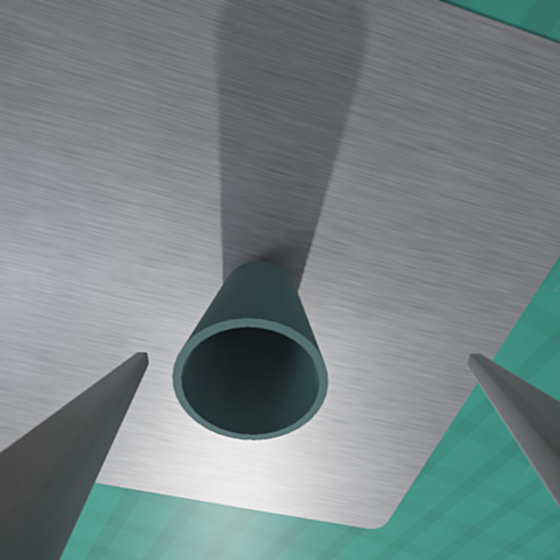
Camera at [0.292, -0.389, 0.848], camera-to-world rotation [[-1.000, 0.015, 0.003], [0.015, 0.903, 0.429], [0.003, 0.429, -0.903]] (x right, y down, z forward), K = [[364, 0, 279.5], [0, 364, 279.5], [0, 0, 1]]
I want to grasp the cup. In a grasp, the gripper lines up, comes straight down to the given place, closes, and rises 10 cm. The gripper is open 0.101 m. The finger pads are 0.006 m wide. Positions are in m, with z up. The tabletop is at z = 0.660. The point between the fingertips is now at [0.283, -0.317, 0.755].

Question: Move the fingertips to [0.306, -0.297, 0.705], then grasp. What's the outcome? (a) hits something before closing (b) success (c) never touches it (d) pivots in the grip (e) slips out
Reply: b

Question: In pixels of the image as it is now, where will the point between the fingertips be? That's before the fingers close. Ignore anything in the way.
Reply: [250, 327]

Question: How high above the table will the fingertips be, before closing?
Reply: 0.045 m

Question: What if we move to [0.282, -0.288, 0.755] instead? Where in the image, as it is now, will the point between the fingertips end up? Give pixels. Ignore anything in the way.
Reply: [312, 426]

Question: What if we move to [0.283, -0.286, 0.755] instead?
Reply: [307, 429]

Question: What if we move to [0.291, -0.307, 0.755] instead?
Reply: [286, 383]

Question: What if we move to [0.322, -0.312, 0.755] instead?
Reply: [189, 372]

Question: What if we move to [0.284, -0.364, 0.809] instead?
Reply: [346, 317]

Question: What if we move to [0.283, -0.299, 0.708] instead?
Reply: [300, 326]

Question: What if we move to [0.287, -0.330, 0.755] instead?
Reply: [297, 324]

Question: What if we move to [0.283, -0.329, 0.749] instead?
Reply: [308, 315]
